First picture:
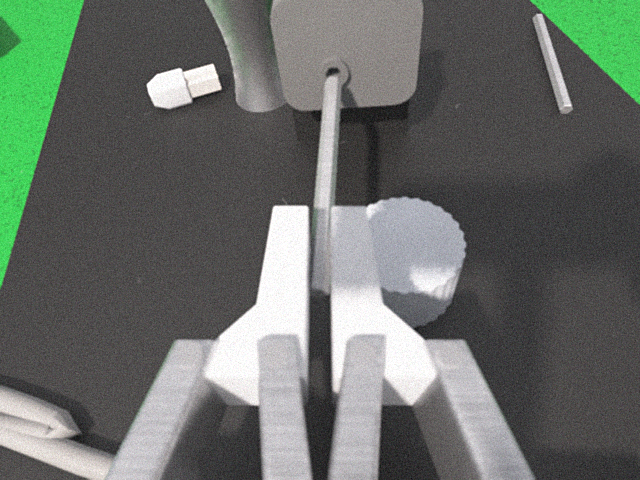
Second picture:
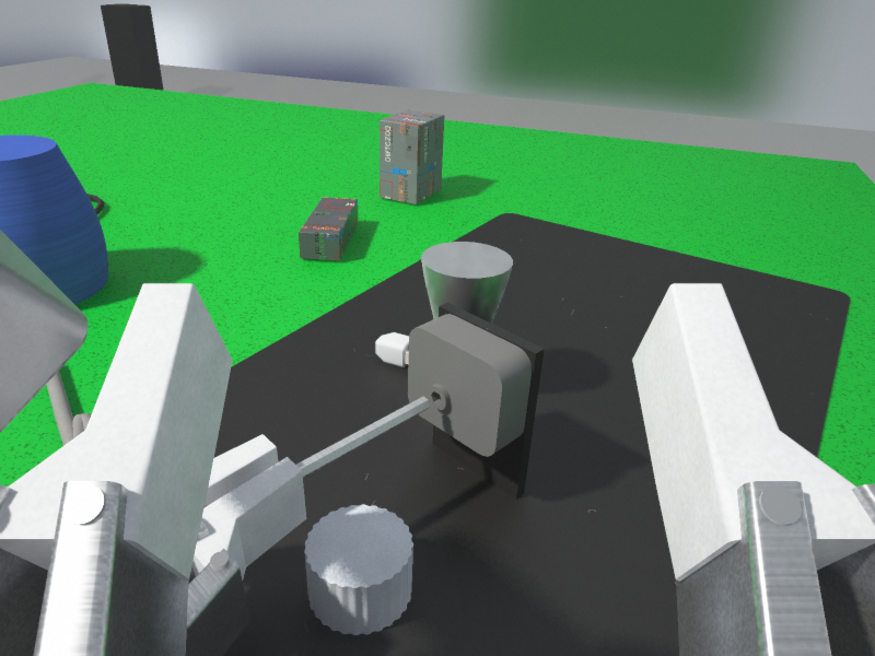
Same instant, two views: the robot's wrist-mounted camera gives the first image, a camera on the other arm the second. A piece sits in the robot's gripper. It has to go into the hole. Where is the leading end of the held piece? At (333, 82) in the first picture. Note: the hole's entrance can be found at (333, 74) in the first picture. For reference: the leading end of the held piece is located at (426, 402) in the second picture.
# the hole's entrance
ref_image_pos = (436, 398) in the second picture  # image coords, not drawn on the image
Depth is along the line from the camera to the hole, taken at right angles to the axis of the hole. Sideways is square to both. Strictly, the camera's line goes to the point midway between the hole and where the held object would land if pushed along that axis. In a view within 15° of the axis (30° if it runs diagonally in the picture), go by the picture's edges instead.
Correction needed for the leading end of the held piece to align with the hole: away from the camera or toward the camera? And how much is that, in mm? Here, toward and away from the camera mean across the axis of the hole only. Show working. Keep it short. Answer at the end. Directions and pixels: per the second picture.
The second picture: tip at (426, 402), hole at (436, 398)
The first picture: tip at (333, 82), hole at (333, 74)
Let g be the gap along the axis, d the offset away from the second picture's camera, and s the offset downward in the second picture
s ≈ -0.5 mm
In the second picture it looks 4.0 mm out along the axis: 0.8 g + 0.6 d = 4.0
In the first picture it looks -0.1 mm across the axis (right is positive): -0.65 d + 0.76 s = -0.1
Solving: g = 5.3 mm, d = -0.4 mm
Answer: 0.4 mm away
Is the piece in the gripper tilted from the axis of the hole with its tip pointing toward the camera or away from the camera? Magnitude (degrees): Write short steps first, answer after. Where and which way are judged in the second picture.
If it were straight, the piece would be seen about 54° from end-on
It's seen about 58° from end-on
Its back end leans 58 - 54 = 4° away from the camera, so its tip points toward the camera
Answer: 4° toward
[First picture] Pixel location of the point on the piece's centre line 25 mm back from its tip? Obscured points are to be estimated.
(329, 137)
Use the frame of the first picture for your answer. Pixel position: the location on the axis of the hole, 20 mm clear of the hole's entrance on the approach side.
(333, 113)
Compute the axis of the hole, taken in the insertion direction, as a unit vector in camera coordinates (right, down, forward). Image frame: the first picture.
[0.02, -0.80, 0.59]
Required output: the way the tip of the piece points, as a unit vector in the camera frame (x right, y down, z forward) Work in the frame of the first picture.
[0.06, -0.83, 0.55]
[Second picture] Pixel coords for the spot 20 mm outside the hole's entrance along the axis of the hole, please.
(396, 420)
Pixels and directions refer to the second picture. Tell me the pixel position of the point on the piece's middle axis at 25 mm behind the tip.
(371, 431)
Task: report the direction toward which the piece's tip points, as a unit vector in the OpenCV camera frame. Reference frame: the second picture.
[0.74, -0.35, 0.57]
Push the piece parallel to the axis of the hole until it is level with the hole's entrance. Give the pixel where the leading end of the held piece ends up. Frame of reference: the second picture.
(436, 396)
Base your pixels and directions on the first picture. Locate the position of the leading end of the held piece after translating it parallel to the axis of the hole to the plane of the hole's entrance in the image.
(333, 72)
